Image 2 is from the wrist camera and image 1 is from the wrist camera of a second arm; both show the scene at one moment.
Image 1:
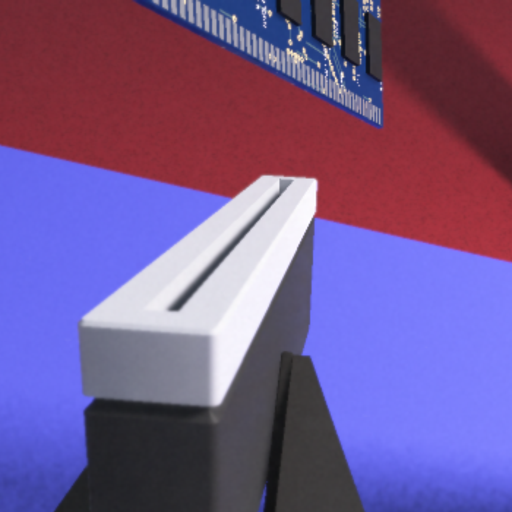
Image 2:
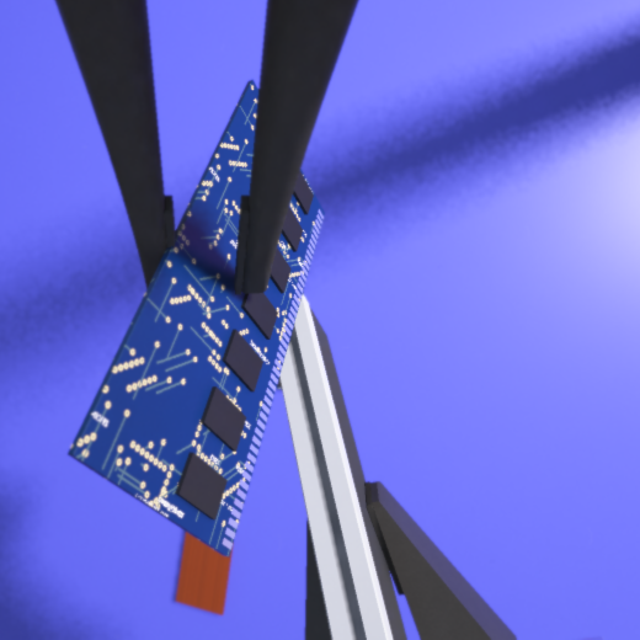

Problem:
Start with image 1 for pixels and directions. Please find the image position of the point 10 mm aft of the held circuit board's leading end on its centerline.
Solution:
(280, 19)
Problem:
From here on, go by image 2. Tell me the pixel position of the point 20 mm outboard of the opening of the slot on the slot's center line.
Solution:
(303, 464)
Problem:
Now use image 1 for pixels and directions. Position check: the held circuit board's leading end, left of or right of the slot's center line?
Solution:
right
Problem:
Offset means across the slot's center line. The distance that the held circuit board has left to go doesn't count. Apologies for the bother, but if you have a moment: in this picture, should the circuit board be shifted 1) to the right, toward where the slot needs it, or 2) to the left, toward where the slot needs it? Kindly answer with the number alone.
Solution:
2
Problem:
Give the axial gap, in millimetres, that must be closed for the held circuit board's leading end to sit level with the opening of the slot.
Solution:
20.5 mm
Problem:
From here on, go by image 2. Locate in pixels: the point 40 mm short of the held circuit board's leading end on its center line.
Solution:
(204, 247)
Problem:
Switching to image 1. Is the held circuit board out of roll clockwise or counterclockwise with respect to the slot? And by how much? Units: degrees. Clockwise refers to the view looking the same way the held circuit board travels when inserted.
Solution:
clockwise, 21.2°
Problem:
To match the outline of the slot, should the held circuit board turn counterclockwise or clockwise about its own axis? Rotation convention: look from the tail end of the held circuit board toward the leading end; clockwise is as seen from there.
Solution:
counterclockwise
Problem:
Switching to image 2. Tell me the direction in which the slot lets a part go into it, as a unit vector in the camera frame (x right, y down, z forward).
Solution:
[0.40, 0.46, 0.79]
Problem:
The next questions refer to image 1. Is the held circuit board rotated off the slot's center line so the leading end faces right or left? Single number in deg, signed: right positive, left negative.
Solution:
3.9
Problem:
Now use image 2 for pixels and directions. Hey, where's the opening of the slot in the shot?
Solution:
(323, 478)
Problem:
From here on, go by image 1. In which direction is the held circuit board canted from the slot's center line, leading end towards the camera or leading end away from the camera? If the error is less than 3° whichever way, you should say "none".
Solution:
towards
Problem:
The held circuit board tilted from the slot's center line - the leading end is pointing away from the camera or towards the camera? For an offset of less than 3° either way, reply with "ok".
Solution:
towards
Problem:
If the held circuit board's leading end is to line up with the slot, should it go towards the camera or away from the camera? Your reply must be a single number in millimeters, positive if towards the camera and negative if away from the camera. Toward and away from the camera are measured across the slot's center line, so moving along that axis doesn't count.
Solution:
27.4
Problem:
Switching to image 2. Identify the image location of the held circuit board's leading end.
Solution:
(284, 351)
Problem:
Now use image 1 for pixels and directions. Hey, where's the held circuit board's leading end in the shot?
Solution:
(283, 77)
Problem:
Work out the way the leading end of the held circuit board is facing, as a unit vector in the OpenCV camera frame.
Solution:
[0.03, 0.99, 0.10]
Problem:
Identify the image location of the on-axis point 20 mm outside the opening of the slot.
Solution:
(252, 78)
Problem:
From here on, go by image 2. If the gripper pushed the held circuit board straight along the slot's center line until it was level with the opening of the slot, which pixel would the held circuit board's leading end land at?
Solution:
(304, 376)
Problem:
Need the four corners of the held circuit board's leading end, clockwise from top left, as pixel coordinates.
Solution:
(318, 220), (323, 219), (233, 544), (227, 542)
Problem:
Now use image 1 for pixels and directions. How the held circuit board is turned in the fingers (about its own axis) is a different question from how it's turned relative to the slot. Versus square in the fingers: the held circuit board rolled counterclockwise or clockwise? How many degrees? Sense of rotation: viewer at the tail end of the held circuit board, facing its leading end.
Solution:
clockwise, 21.7°
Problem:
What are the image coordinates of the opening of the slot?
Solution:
(249, 217)
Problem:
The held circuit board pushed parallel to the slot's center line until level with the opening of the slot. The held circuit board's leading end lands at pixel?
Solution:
(279, 193)
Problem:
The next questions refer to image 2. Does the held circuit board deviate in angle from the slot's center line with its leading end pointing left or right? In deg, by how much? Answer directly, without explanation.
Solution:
right, 7.8°
